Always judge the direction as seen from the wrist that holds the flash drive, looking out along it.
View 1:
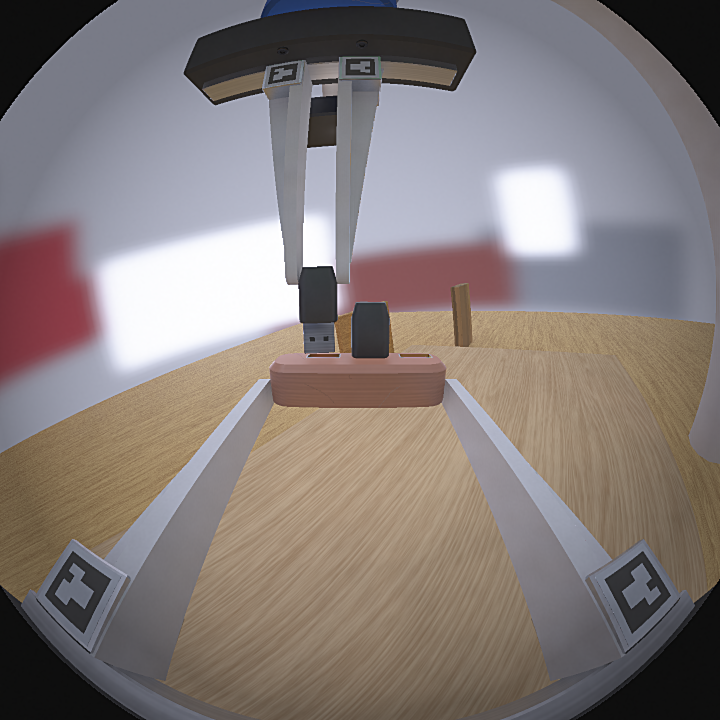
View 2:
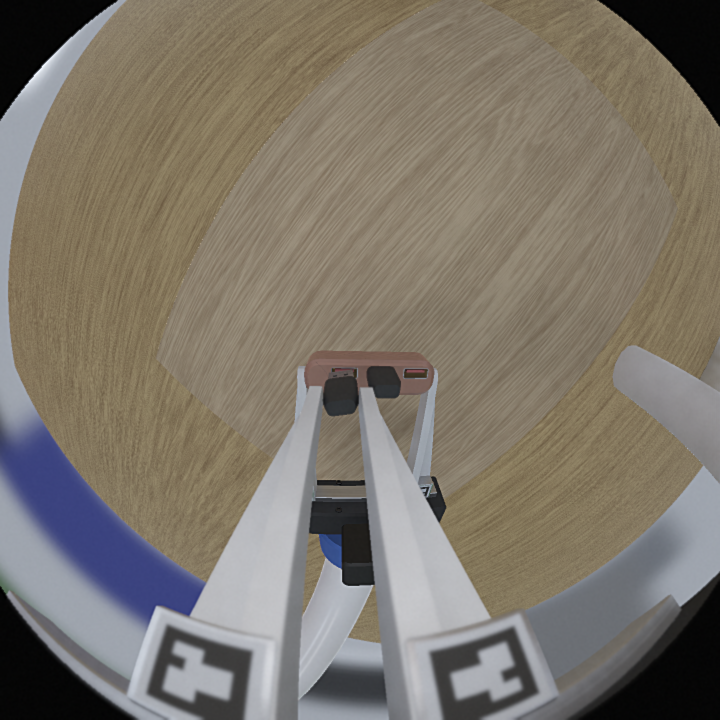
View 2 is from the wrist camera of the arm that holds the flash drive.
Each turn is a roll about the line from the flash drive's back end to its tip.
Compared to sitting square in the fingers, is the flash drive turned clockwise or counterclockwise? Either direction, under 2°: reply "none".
counterclockwise
